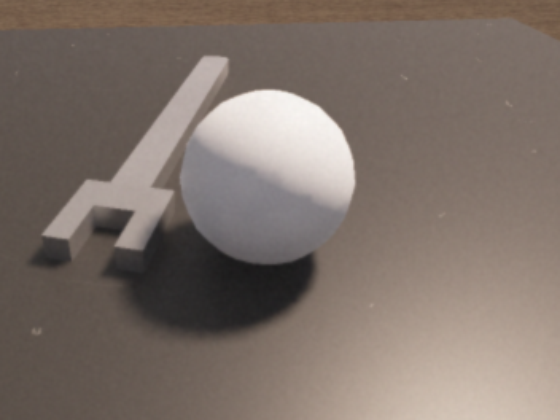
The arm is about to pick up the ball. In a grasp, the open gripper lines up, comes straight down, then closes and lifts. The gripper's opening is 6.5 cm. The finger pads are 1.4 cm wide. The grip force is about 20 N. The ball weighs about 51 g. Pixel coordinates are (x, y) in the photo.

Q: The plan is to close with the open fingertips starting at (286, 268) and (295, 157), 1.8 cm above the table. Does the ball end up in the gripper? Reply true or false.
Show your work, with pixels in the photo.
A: Way in: clear.
The fingers overlap it by 3.7 cm from their tips.
Width at the pads: 5.3 cm
Once gripped, the pads press on it about 10° from head-on.
Weight: about 51 g
Center of mass: (265, 177), 0.9 cm horizontally from the middle of where it's gripped
The pads can hold that.
Answer: true
